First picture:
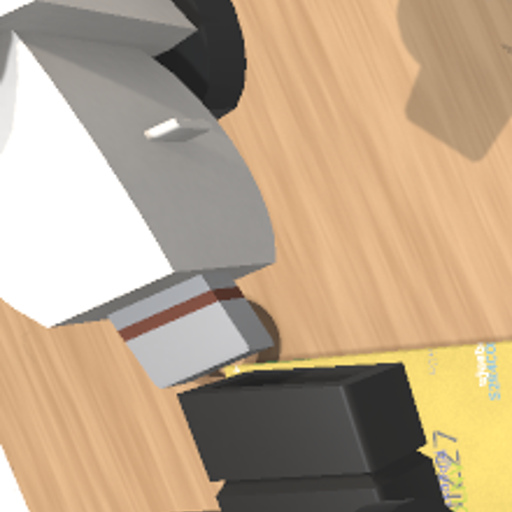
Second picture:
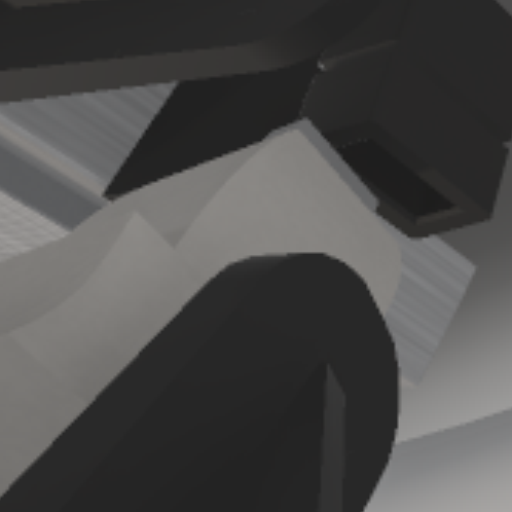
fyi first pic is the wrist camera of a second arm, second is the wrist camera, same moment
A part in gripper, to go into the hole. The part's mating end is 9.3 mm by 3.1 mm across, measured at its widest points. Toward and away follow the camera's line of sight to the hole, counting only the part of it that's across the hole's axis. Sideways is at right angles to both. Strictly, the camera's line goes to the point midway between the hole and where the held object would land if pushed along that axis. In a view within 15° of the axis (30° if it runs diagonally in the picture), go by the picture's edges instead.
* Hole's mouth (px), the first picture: [294, 377]
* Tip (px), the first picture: [218, 367]
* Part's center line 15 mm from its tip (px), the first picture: [109, 206]
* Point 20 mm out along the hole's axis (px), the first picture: [216, 147]
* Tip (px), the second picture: [329, 166]
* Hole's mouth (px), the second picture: [393, 183]
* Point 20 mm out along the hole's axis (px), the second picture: [332, 374]
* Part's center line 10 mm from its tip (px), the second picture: [271, 231]
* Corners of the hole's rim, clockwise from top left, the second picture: [327, 154], [369, 142], [456, 210], [415, 221]
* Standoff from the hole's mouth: 1.6 mm
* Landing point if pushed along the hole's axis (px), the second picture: [334, 151]
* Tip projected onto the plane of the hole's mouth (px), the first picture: [224, 385]

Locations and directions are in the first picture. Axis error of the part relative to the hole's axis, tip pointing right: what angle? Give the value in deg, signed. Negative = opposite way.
12.5

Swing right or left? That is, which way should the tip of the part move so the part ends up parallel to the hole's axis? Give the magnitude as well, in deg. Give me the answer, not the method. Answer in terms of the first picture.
12.5 degrees left

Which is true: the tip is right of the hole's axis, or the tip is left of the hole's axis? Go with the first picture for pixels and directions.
Left

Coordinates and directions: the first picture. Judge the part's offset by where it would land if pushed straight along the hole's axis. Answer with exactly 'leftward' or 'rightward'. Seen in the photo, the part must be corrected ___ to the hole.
rightward

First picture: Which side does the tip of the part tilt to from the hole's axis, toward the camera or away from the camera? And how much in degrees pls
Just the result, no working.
14.9 degrees toward

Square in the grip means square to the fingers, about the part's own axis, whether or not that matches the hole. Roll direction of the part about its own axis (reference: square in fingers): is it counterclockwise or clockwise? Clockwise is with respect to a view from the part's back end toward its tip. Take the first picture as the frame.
Counterclockwise
